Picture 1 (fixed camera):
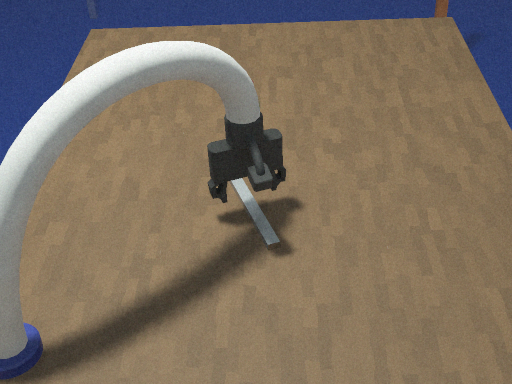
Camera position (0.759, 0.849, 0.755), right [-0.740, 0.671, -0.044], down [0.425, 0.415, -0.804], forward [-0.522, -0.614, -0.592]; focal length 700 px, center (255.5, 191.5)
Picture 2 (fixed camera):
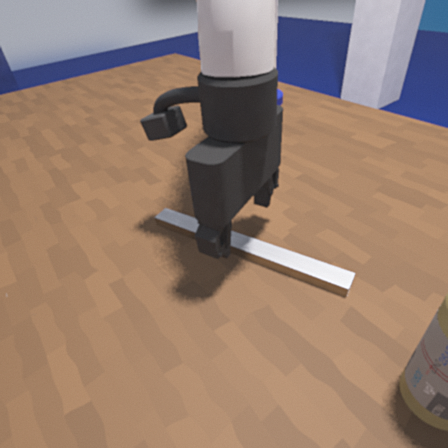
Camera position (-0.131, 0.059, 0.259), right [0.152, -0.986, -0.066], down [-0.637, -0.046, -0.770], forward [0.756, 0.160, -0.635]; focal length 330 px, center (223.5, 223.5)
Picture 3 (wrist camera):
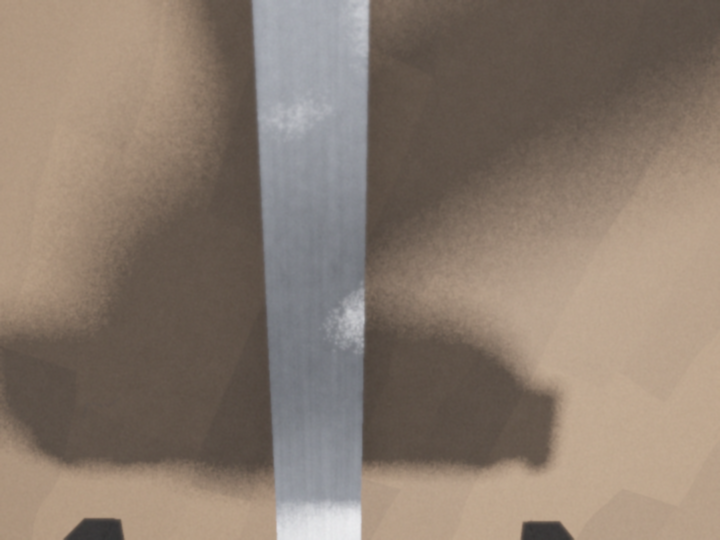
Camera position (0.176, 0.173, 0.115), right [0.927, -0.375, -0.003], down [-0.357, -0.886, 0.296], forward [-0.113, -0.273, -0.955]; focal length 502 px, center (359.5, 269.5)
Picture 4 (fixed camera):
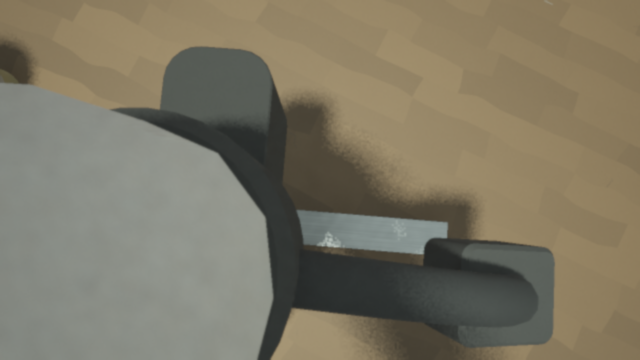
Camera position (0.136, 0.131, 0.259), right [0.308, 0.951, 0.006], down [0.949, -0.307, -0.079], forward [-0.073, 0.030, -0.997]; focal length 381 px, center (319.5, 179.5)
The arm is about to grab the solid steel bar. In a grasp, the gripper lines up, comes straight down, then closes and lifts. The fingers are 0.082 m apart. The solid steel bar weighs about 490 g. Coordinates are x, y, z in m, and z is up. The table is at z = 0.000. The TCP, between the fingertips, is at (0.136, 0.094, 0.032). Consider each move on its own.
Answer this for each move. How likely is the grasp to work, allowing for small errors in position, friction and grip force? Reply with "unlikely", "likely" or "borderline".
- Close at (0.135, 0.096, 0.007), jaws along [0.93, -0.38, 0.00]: likely
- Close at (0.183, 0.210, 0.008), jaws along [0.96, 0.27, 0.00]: unlikely
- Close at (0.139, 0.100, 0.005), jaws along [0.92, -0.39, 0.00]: likely
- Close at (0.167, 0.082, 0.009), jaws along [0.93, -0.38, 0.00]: unlikely
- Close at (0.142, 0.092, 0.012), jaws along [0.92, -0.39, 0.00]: borderline
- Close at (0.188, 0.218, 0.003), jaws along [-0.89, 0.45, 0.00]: unlikely
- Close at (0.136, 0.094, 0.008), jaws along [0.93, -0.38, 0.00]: likely
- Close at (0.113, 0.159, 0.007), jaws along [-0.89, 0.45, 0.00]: unlikely
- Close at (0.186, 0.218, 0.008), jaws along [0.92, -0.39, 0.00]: unlikely
